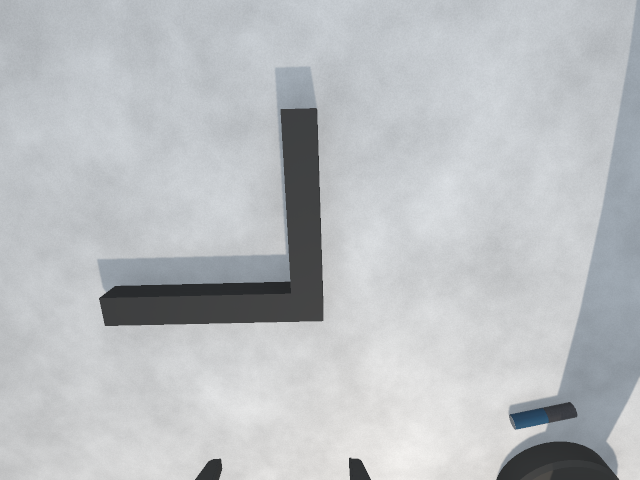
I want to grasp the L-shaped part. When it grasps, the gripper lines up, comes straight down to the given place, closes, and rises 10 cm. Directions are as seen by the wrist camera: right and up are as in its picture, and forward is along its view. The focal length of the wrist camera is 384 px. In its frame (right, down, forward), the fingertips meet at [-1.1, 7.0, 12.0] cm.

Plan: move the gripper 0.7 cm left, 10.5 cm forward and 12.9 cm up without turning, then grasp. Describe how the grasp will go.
It's held firmly, and lifts cleanly.

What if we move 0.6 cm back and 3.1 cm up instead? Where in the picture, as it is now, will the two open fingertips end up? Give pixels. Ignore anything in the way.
[216, 372] and [350, 370]

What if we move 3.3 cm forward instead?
[243, 415] and [342, 414]

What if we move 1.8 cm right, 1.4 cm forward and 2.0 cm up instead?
[284, 384] and [398, 383]

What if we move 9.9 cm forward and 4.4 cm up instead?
[266, 286] and [336, 285]

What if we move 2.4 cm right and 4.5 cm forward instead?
[303, 402] and [396, 401]

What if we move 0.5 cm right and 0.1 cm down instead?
[237, 468] and [364, 467]
